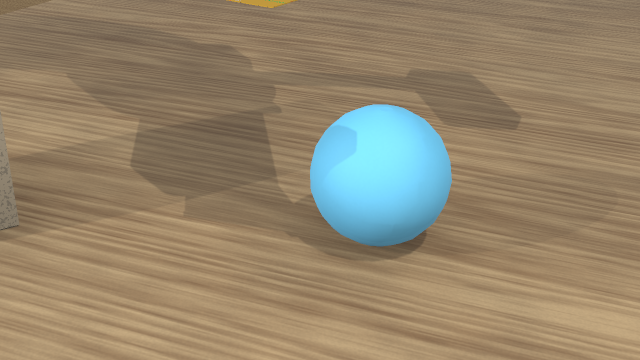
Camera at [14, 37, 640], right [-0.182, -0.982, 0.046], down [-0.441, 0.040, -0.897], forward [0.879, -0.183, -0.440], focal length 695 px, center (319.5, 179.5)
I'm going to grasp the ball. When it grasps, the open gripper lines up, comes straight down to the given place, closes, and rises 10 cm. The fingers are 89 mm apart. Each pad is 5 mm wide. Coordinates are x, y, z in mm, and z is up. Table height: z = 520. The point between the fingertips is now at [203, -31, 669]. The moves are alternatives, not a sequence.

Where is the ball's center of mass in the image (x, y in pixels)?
[380, 175]

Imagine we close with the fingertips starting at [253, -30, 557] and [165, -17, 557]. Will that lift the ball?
No

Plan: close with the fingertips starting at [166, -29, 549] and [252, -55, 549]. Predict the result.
It slips out as the fingers close.
